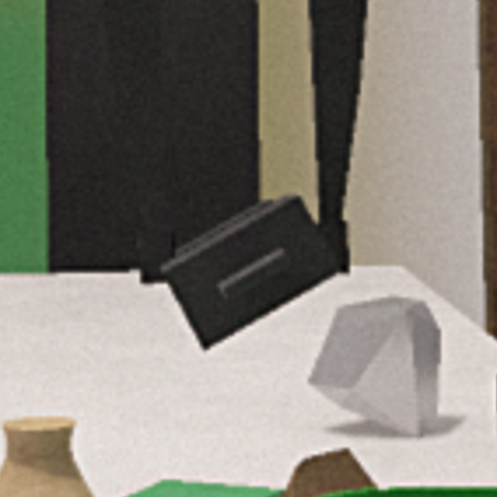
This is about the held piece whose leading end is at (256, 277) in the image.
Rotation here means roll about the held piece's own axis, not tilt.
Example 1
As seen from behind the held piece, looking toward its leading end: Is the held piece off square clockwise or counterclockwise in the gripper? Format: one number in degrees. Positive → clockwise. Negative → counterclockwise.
27

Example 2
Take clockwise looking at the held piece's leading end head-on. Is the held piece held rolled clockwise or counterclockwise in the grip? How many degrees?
Counterclockwise, 27 deg

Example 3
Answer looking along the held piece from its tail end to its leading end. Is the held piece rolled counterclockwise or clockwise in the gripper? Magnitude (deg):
Clockwise, 27 deg

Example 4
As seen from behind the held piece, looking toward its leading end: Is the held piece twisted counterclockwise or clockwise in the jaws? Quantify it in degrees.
Clockwise, 27 deg
